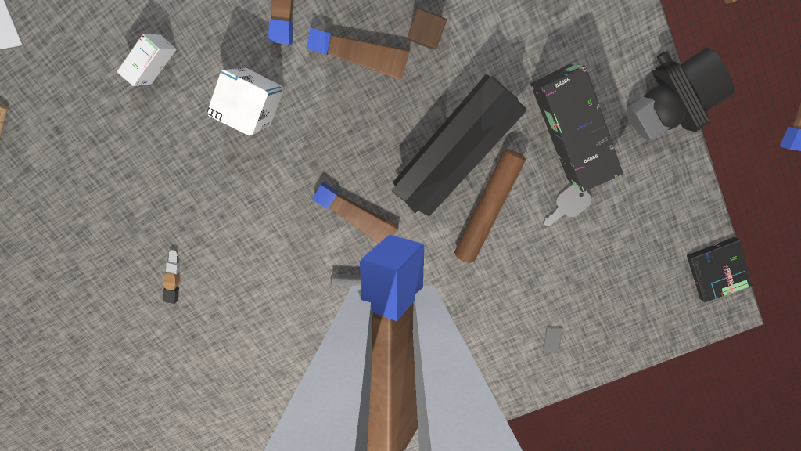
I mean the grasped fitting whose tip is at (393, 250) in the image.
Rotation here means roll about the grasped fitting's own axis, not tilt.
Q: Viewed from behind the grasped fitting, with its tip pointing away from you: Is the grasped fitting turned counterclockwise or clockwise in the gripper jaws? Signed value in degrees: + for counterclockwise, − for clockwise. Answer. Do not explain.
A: 29
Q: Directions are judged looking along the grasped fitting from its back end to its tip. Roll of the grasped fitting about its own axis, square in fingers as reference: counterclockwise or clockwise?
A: counterclockwise
